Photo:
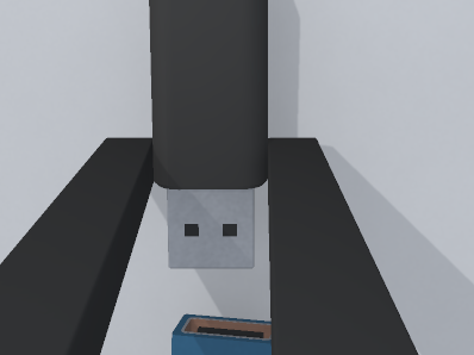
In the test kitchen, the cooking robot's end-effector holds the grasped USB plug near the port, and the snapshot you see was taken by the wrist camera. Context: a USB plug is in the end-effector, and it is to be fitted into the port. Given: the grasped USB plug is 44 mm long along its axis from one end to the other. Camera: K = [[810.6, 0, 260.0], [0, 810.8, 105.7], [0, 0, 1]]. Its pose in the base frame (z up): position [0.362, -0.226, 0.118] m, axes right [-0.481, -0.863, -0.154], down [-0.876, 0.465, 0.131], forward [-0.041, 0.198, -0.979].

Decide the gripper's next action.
Tilt the USB plug's tail end 2 deg to the far side, pivoting on its leading end. Turn it 9 deg clockwise, as seen from its tail end. Shift the USB plug 0.003 m right. Then push it straight in.

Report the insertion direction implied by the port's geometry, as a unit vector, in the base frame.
[-0.86, 0.51, 0.00]

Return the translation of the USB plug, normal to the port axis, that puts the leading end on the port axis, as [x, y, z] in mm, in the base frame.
[-1.3, -2.3, -0.2]

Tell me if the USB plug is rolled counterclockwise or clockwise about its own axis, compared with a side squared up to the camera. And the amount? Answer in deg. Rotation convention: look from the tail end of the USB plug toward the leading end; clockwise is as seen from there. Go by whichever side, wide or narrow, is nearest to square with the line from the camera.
4 deg clockwise
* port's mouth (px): [229, 328]
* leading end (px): [212, 263]
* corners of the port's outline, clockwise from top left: [191, 318], [273, 325], [269, 339], [183, 331]
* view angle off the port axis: 67 deg
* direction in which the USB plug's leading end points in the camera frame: [0.00, 0.98, 0.17]
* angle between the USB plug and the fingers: 97 deg
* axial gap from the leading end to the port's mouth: 0.010 m
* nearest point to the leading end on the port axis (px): [230, 264]
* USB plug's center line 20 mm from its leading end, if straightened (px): [214, 124]
